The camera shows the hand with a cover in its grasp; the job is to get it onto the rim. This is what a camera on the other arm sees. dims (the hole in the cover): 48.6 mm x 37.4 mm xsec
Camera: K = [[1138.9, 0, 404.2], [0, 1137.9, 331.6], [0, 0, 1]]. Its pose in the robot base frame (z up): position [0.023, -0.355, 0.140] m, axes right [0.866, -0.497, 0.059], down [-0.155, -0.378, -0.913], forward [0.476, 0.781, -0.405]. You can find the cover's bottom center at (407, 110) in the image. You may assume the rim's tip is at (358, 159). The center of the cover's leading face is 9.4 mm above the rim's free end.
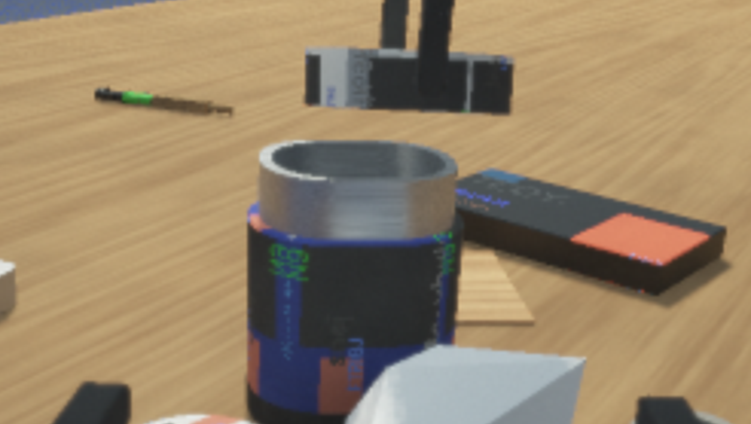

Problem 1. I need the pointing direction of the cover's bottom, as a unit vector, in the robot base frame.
[-0.10, -0.19, -0.98]

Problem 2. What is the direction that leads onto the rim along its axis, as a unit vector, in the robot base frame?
[0.00, 0.00, -1.00]

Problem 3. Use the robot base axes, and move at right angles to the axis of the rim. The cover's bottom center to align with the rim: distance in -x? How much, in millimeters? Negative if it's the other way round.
16.8

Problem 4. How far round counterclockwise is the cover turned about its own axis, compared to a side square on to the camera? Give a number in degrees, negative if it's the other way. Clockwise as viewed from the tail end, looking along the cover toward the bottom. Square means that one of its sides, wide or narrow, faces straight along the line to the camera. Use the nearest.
-12

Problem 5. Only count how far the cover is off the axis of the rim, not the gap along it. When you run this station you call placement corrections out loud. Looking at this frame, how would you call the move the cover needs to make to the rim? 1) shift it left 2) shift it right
1

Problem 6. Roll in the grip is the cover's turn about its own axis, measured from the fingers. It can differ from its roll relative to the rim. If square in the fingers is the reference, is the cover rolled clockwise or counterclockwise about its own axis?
clockwise

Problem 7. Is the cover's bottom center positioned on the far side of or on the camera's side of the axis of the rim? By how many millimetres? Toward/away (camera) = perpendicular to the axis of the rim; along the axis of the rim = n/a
Unclear from this view: probably between 10.0 mm to the far side and 22.0 mm to the far side. I'd look again from closer, or from another side.

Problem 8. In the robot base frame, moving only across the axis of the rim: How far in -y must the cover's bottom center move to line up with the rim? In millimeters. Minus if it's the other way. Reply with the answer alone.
6.4

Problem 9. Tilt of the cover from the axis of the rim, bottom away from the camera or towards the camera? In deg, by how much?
towards, 12 degrees

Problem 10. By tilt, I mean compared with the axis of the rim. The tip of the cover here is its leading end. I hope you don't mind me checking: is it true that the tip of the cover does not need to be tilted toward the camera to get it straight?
Yes

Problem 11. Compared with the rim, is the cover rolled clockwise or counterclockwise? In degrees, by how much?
clockwise, 23 degrees
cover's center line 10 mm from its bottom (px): (409, 69)
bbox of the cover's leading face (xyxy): [305, 105, 510, 115]
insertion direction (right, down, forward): [-0.06, 0.91, 0.40]
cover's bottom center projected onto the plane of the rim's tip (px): (405, 147)
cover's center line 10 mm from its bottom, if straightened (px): (410, 70)
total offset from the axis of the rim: 18.0 mm
